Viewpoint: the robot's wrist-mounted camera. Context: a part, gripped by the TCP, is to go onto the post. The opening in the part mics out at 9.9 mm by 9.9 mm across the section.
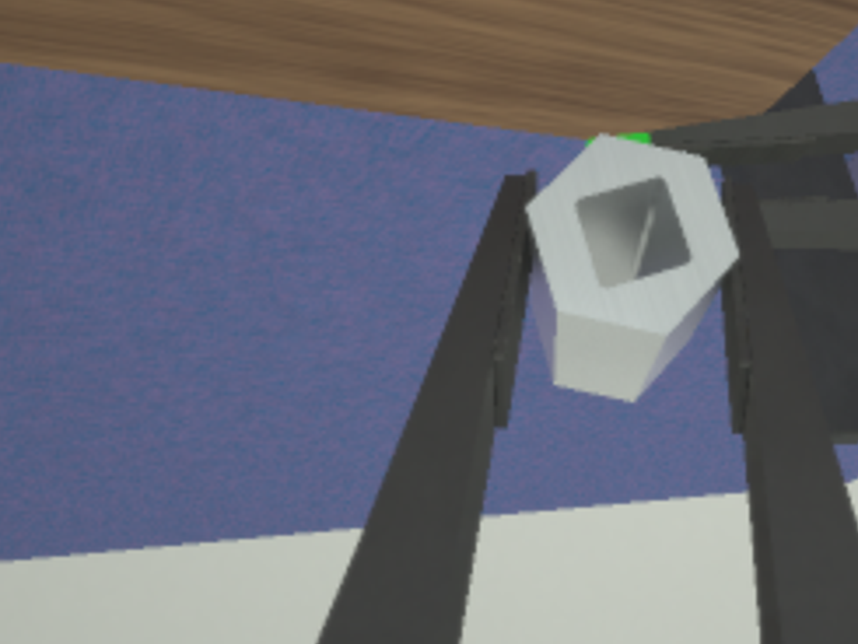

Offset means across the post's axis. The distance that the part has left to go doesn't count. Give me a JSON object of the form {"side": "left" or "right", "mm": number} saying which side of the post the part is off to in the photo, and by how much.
{"side": "left", "mm": 1.6}

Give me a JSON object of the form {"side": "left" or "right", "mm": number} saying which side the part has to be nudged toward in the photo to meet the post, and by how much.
{"side": "right", "mm": 1.6}

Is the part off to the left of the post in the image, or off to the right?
It's off to the left.

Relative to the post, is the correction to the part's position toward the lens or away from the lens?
Away from the lens

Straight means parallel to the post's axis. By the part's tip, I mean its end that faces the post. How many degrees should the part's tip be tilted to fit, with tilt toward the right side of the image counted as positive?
3.3°

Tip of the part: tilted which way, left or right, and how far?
3.3° to the left

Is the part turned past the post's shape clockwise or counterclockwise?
counterclockwise

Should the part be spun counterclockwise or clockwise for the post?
Clockwise

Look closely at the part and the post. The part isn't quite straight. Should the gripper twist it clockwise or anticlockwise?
clockwise
